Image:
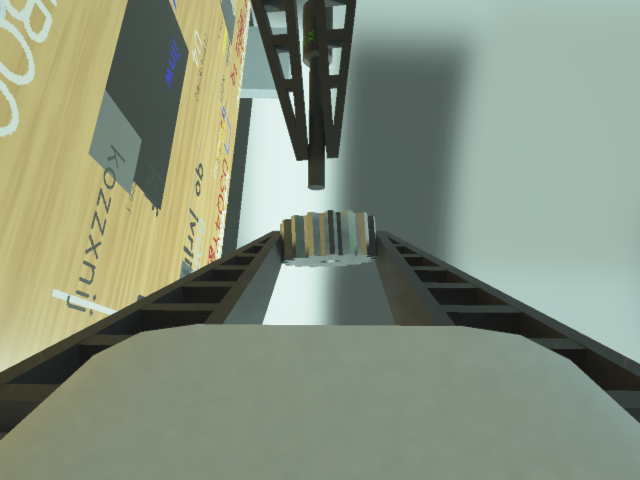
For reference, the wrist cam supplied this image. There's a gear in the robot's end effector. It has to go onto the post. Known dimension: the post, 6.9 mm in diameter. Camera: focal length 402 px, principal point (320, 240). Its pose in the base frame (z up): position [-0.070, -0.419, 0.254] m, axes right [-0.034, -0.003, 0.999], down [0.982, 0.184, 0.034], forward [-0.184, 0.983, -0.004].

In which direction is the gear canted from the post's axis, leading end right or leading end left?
left

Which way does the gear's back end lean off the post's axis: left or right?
right

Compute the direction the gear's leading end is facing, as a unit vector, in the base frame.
[-1.00, 0.00, -0.08]

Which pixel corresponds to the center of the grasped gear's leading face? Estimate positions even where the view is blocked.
(327, 222)

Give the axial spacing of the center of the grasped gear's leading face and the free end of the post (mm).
13.4 mm

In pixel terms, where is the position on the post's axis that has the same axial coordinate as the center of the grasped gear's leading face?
(316, 220)

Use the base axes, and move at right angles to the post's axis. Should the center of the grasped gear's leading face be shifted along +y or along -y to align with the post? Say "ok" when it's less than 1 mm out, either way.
-y

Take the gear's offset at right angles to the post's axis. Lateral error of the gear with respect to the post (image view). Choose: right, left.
Right

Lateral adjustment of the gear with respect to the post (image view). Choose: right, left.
Left

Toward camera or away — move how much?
2.7 mm toward the camera.

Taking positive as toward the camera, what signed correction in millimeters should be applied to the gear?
+2.7 mm

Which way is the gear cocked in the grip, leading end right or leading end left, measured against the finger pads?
left

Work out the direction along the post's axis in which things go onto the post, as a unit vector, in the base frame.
[-1.00, 0.00, -0.03]

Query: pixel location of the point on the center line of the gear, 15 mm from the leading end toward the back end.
(329, 259)

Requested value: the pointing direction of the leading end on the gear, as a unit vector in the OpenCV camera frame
[-0.05, -0.98, 0.18]

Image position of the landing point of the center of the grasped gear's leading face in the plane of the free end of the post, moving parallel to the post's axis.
(327, 189)

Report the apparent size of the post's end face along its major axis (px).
17 px

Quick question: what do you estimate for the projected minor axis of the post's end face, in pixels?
5 px

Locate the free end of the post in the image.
(316, 187)

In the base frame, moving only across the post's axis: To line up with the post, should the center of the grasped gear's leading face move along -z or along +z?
-z

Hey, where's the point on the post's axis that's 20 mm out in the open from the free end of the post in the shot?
(315, 237)

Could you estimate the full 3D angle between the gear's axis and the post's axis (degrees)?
3°
